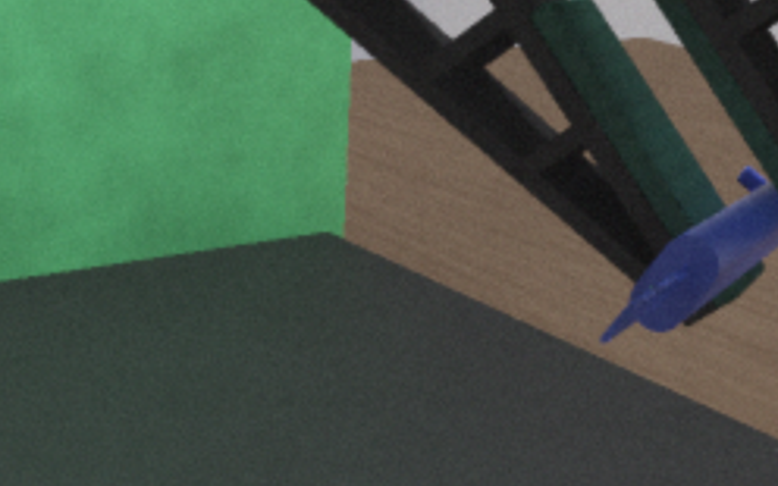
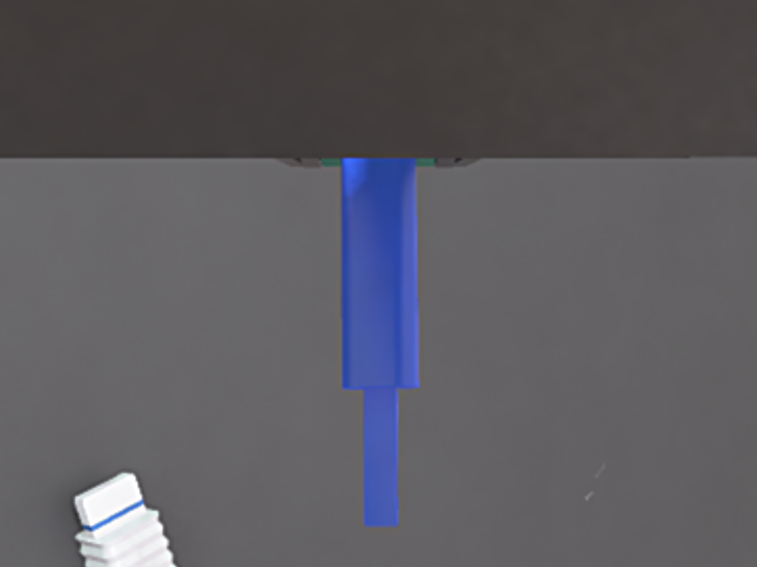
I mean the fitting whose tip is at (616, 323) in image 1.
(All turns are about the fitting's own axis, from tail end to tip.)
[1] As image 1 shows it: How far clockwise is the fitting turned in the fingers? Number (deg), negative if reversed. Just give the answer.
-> -18

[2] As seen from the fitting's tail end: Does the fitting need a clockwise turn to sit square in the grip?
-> No

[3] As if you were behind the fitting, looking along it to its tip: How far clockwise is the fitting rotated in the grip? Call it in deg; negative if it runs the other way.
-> 18
